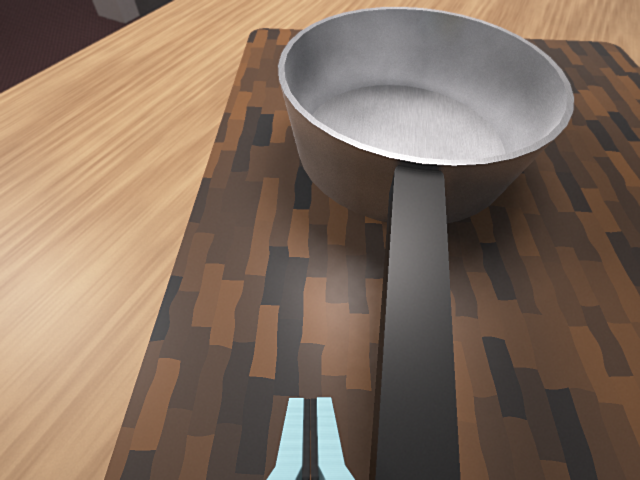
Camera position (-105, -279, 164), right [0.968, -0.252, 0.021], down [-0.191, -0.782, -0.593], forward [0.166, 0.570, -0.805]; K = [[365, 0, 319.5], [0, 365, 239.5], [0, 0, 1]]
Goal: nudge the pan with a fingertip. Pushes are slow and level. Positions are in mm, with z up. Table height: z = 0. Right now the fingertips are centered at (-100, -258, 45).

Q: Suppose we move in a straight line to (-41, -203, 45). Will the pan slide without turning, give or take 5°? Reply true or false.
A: false

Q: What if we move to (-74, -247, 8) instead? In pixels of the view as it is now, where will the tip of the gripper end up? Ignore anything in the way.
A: (364, 391)

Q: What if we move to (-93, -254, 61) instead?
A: (329, 383)
